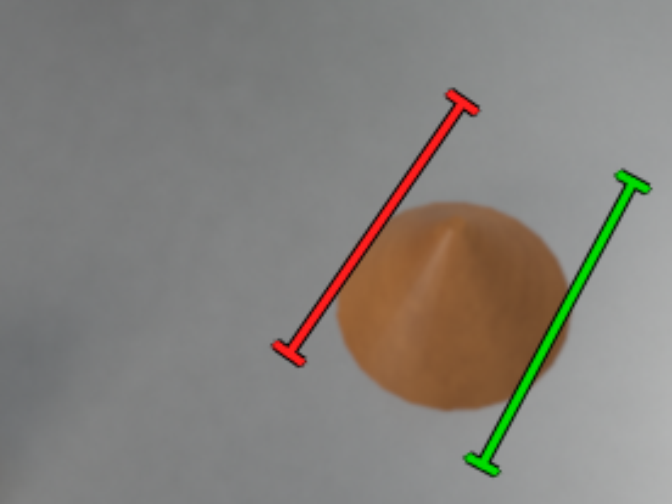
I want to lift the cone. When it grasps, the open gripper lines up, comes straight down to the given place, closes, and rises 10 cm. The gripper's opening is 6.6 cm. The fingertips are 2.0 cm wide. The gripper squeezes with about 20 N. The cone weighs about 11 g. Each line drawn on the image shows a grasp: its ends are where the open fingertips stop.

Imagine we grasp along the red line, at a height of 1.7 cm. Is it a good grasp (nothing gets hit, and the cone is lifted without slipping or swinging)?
No
